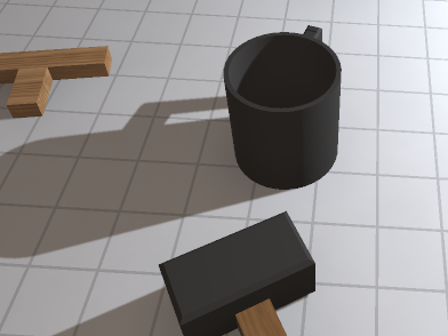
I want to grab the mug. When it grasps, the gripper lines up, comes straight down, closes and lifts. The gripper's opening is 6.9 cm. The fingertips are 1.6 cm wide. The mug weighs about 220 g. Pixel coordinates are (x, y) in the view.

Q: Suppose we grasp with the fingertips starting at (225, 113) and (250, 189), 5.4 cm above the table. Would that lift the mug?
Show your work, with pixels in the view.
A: Way in: a finger hits the mug at (225, 81).
Answer: No
